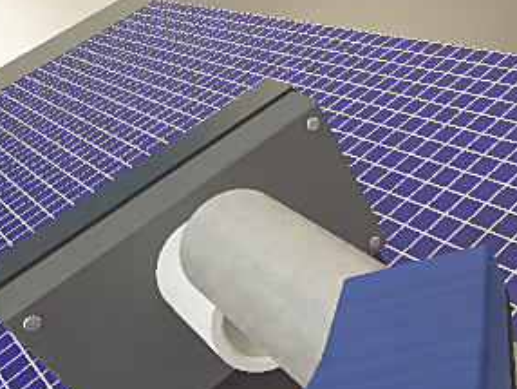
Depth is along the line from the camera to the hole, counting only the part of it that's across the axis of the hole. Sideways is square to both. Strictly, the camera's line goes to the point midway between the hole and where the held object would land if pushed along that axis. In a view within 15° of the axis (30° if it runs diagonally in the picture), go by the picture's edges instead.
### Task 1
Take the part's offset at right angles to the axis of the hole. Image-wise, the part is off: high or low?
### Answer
High
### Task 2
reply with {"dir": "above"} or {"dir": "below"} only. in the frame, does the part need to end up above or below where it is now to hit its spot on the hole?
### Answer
{"dir": "below"}
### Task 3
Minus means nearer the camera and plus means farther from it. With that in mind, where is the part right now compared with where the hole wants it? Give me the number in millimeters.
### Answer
-34 mm
